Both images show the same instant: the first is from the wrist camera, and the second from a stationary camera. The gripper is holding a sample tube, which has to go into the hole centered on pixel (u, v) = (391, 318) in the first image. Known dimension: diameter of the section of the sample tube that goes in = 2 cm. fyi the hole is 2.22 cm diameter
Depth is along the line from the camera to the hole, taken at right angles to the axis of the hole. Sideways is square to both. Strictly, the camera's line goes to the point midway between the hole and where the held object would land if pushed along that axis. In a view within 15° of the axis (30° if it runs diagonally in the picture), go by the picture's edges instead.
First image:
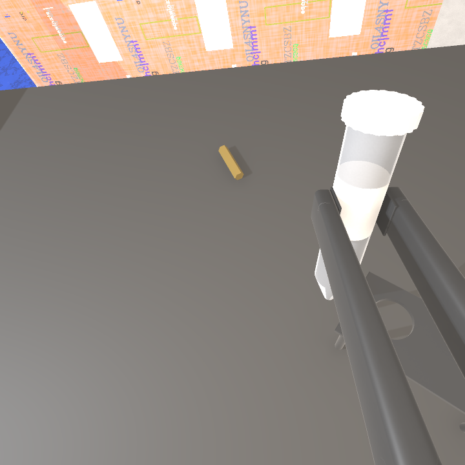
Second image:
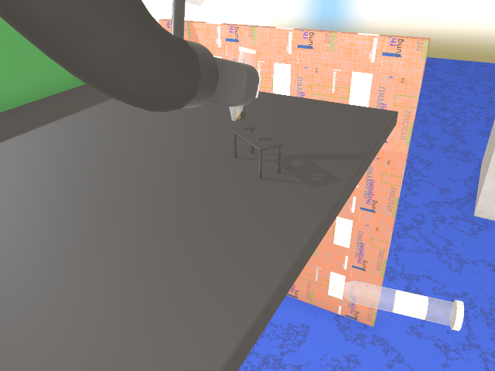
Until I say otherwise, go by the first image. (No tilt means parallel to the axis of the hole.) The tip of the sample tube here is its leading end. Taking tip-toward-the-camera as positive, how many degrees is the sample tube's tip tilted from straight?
17 degrees

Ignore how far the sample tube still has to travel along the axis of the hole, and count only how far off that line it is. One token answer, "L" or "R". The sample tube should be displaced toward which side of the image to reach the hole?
R

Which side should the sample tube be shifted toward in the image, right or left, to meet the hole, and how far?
Right, 32.8 mm

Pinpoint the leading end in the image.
[328, 296]

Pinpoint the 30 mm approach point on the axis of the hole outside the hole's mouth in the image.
[408, 300]

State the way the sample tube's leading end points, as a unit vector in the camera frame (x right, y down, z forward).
[0.03, 0.74, 0.68]

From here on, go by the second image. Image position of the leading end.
[233, 120]

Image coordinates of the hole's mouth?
[249, 130]

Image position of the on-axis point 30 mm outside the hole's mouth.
[249, 111]

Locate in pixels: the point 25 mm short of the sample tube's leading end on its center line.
[236, 104]

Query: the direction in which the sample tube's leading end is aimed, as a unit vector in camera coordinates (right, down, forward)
[-0.21, 0.93, 0.31]

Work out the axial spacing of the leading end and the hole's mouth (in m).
0.0069

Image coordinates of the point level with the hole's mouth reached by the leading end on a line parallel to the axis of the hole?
[233, 124]

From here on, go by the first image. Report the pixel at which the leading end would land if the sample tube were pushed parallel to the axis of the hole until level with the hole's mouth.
[327, 300]
